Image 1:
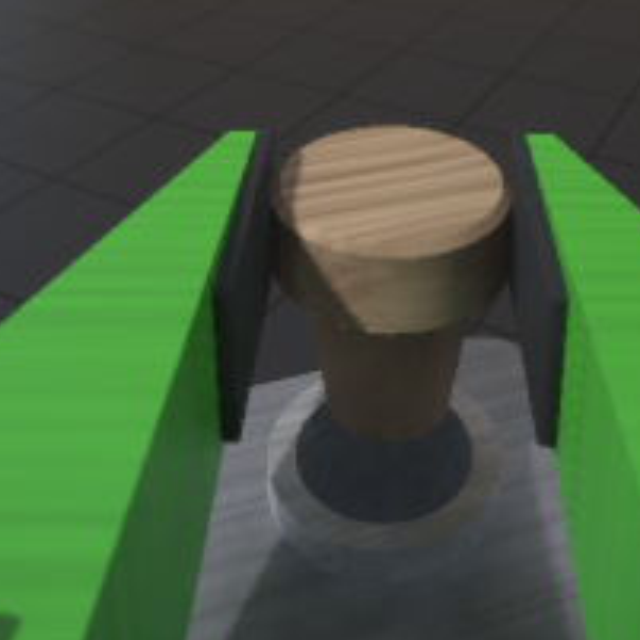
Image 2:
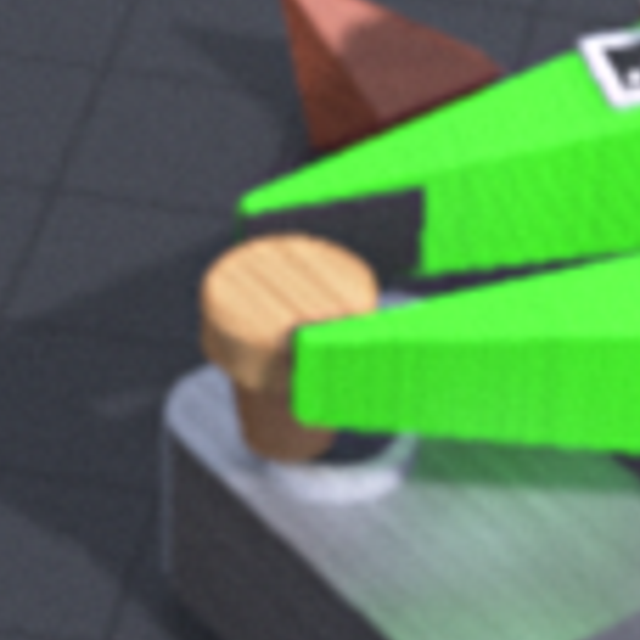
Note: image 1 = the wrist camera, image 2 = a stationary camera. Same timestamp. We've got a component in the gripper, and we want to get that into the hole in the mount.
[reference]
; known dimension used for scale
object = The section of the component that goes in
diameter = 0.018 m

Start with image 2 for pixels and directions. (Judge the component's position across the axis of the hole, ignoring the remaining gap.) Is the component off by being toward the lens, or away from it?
Toward the lens, 2 mm.
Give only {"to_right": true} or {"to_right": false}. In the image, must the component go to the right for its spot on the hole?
{"to_right": true}
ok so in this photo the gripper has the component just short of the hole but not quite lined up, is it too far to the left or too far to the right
too far to the left
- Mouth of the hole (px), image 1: [384, 448]
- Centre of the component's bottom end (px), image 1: [388, 394]
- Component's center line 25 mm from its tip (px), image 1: [390, 201]
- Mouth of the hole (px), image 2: [336, 425]
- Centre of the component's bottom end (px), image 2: [286, 431]
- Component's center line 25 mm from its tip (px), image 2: [289, 302]
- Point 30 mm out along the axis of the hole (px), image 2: [341, 270]
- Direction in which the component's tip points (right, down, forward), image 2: [-0.07, 0.78, 0.63]
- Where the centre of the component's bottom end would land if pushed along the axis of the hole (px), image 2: [286, 432]
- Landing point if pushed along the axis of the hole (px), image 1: [388, 395]
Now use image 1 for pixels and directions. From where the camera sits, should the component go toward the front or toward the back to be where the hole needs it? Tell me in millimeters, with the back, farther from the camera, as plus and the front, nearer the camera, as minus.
-8 mm
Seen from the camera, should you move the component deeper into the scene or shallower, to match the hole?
Shallower
